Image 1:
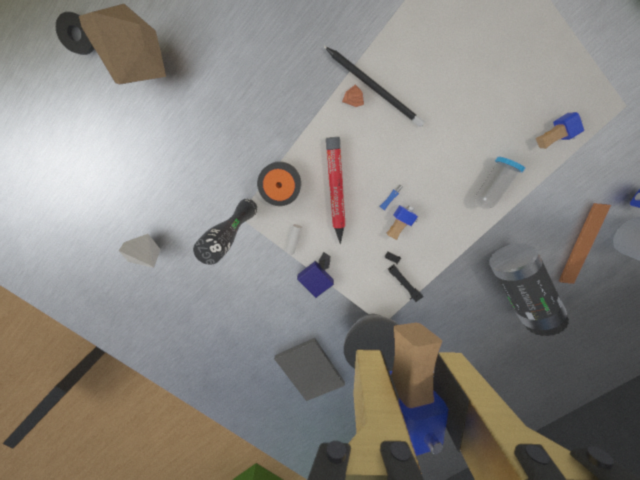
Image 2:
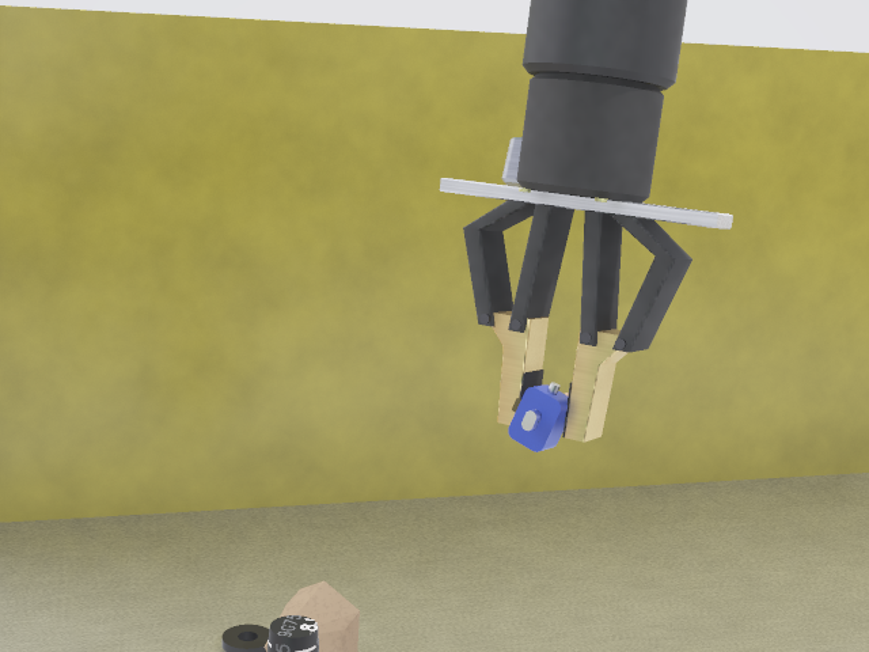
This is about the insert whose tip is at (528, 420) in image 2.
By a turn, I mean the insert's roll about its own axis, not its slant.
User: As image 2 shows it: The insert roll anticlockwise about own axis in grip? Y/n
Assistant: no
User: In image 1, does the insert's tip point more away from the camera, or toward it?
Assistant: away
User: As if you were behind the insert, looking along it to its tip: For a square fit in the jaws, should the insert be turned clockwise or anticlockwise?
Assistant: clockwise
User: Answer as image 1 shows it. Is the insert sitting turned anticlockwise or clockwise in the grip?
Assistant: anticlockwise
